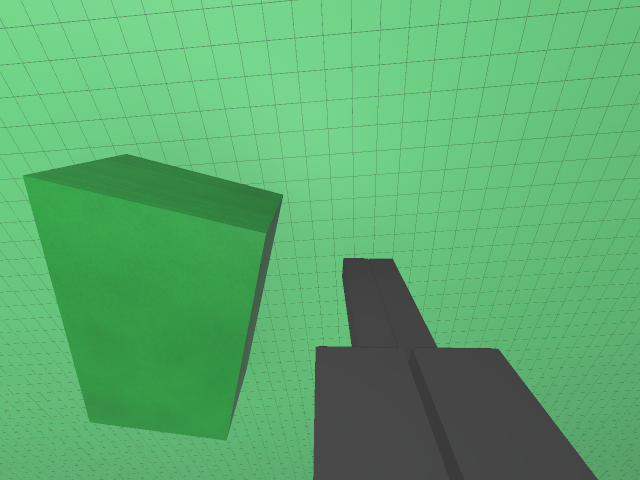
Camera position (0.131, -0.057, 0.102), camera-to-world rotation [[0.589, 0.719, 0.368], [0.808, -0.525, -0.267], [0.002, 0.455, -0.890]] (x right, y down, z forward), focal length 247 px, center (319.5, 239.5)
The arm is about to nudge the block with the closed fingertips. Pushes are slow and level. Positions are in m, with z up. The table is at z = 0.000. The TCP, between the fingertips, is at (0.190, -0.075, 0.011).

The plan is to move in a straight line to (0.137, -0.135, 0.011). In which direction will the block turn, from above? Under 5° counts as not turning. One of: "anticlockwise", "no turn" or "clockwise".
anticlockwise

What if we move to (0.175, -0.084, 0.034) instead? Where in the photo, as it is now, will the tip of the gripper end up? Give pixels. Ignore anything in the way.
(331, 285)
